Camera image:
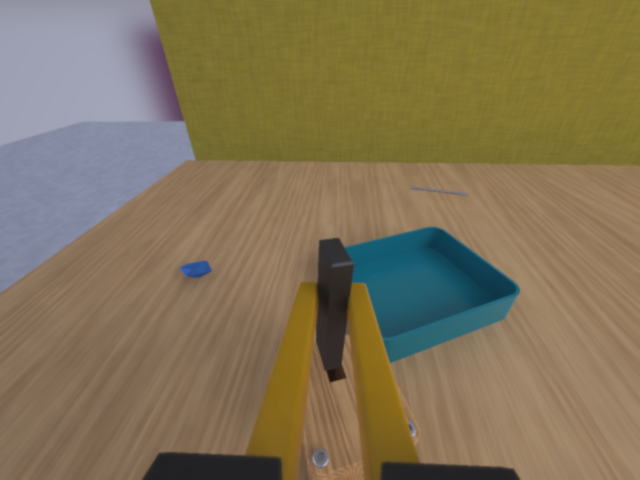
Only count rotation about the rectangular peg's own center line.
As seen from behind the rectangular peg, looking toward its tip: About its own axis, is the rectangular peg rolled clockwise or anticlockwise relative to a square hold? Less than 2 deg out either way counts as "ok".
Anticlockwise
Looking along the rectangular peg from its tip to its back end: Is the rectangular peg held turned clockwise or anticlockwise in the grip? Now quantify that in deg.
17 deg clockwise
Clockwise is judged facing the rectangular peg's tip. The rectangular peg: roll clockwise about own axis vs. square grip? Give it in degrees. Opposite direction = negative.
17
